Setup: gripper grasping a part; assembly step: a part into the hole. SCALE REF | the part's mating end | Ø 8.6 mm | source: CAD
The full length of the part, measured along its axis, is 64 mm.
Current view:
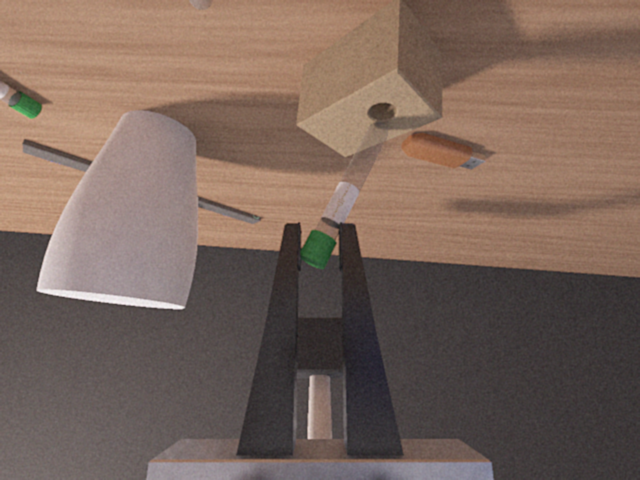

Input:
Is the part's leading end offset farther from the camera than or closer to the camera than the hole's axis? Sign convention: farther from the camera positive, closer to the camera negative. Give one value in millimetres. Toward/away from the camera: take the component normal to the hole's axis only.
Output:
7.1
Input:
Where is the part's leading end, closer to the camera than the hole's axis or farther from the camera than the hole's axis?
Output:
Farther
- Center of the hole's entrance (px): (382, 112)
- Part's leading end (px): (381, 125)
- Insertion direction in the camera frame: [0.09, -0.96, 0.28]
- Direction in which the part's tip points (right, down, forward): [0.45, -0.86, 0.25]
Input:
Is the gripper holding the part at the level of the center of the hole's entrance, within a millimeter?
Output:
Yes
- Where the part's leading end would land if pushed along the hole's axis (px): (381, 124)
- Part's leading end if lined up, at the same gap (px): (382, 113)
